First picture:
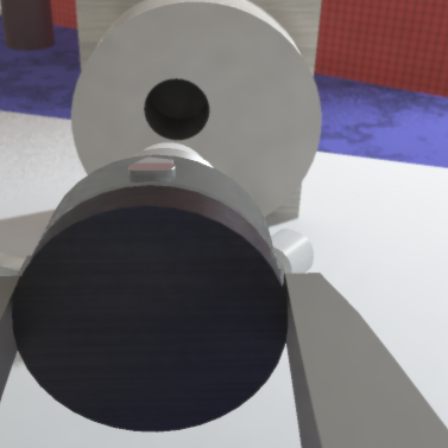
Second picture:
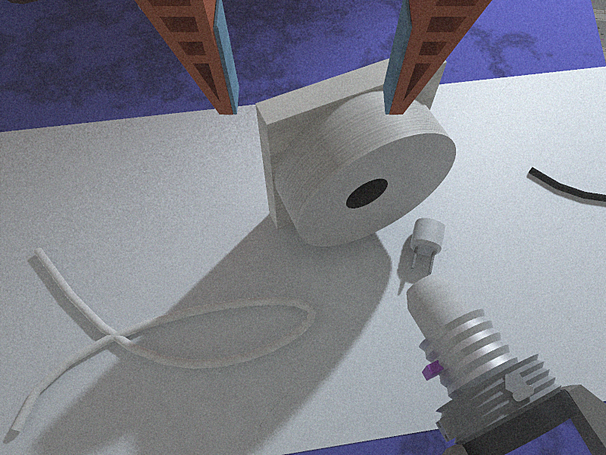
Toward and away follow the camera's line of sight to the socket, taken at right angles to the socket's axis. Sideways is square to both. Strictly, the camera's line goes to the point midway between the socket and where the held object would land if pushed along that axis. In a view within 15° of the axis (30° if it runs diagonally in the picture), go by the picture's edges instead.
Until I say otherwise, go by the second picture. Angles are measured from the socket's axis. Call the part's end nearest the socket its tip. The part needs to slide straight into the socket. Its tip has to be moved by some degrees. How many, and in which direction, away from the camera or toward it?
3.2 degrees, toward the camera.
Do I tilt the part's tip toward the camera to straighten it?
Yes.
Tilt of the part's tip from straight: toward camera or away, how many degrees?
Away, 3.2°
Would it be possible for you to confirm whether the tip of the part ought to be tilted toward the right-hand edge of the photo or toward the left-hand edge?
It ought to be tilted toward the right-hand edge.
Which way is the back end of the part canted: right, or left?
It's canted right.
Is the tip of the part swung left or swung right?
It's swung left.
